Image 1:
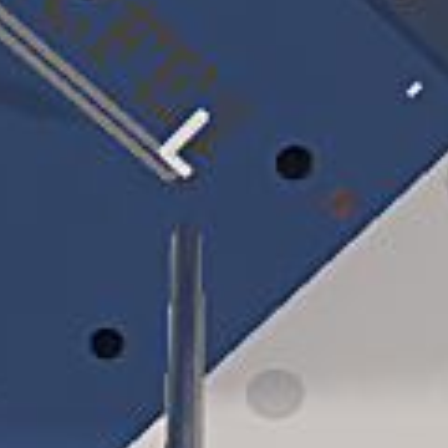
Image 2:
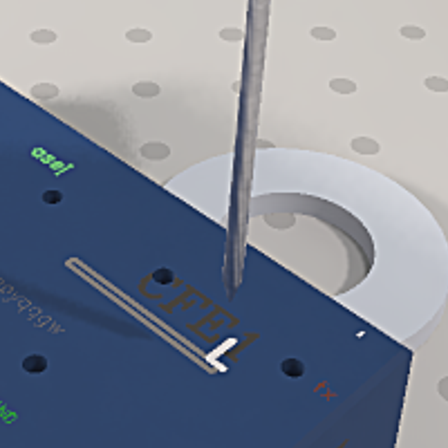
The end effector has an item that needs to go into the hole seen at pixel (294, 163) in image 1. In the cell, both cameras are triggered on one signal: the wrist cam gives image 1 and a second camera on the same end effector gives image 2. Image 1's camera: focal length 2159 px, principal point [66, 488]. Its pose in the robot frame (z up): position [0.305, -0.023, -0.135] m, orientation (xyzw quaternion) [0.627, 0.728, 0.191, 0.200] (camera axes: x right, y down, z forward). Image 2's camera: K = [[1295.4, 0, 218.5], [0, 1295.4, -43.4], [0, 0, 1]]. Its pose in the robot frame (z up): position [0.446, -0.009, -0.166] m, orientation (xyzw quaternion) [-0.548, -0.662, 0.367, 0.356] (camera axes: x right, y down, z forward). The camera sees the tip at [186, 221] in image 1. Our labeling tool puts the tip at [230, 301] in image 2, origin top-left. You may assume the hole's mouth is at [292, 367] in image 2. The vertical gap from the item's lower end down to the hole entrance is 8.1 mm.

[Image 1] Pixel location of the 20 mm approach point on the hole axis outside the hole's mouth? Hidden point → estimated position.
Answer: [308, 314]

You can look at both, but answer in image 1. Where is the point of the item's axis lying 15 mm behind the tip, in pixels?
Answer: [185, 343]

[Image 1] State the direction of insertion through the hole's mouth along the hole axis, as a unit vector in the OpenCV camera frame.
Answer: [0.05, -0.53, 0.85]

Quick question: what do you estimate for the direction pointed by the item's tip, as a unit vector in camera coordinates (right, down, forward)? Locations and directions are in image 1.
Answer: [0.05, -0.53, 0.85]

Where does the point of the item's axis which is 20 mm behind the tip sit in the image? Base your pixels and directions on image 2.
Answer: [247, 122]

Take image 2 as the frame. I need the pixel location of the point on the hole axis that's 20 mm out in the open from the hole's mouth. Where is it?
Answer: [315, 201]

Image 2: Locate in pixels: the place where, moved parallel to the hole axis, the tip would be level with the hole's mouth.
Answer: [223, 365]

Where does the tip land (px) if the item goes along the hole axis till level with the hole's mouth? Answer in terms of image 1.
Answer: [187, 165]

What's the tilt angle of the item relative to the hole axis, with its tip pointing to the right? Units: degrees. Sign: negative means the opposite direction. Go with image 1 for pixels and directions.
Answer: 0
